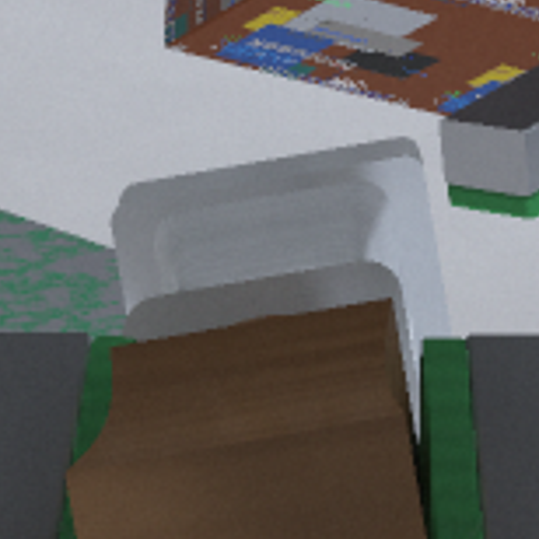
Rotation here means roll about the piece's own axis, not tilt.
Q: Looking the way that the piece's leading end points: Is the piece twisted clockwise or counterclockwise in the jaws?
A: Counterclockwise
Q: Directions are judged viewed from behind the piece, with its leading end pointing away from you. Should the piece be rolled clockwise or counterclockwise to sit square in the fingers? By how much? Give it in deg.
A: Clockwise, 10°
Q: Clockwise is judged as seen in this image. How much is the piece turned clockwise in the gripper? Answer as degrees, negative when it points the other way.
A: -10
